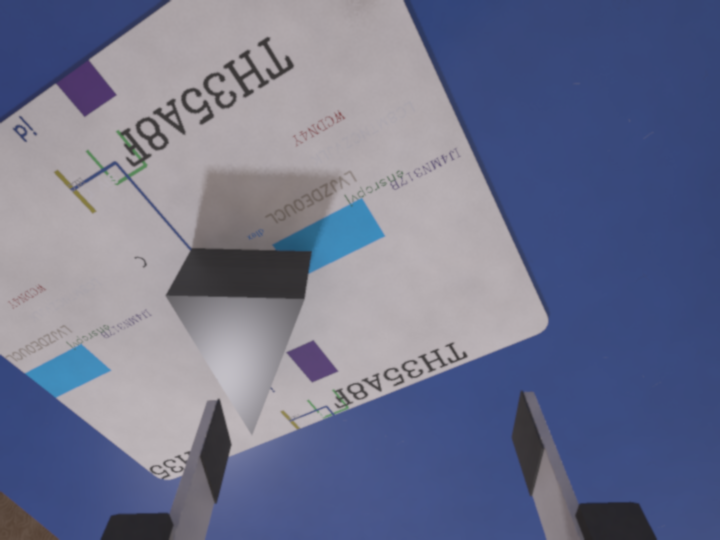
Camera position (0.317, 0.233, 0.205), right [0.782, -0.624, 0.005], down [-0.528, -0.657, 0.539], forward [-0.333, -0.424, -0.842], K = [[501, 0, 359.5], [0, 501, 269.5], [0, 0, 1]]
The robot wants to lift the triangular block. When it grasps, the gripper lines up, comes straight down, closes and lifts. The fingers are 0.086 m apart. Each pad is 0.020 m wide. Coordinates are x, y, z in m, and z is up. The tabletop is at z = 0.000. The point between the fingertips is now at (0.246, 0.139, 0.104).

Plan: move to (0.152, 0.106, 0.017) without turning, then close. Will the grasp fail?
No

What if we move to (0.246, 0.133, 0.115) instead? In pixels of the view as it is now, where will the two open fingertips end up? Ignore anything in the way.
(232, 463) and (536, 456)

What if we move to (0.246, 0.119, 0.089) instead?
(279, 418) and (533, 412)
